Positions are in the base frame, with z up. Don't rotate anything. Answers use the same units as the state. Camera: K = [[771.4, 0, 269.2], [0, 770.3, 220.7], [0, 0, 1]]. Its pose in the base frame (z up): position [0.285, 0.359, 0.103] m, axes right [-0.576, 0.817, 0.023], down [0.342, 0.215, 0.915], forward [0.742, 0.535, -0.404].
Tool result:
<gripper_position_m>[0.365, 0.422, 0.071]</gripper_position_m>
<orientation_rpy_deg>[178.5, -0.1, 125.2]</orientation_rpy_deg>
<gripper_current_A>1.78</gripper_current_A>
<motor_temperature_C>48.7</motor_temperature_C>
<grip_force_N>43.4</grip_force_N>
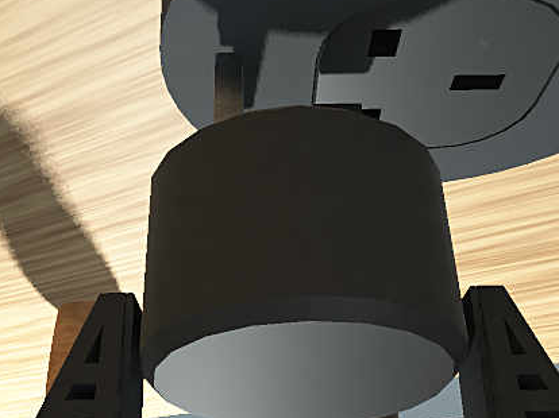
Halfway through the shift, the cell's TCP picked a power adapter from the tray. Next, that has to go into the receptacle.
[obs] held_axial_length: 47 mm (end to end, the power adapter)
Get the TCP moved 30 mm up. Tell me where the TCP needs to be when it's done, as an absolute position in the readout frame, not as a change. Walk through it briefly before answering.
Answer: Now at [0.365, 0.422, 0.071]
Move by [0.000, 0.000, 0.030]
x: 0.365 + 0.000 = 0.365
y: 0.422 + 0.000 = 0.422
z: 0.071 + 0.030 = 0.101
Answer: [0.365, 0.422, 0.101]
